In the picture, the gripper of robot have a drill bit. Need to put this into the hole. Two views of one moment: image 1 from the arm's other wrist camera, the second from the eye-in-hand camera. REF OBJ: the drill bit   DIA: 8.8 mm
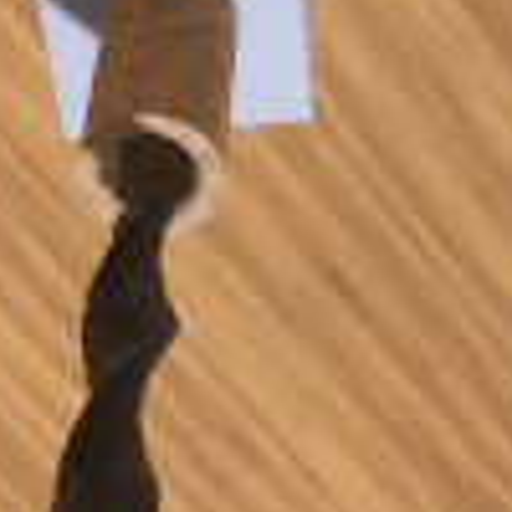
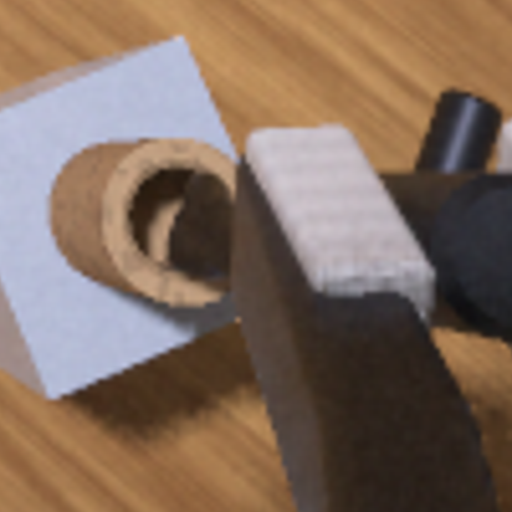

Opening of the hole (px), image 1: (149,178)
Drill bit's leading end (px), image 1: (145,215)
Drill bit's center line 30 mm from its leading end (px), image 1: (117,426)
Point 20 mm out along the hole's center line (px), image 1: (132,306)
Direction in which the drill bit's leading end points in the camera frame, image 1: [0.11, -0.68, 0.73]
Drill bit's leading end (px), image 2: (197,223)
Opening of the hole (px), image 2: (181,220)
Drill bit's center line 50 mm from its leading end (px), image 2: (381,242)
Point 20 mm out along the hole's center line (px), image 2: (238,226)
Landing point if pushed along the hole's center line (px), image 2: (181,221)
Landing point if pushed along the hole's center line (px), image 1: (151,177)
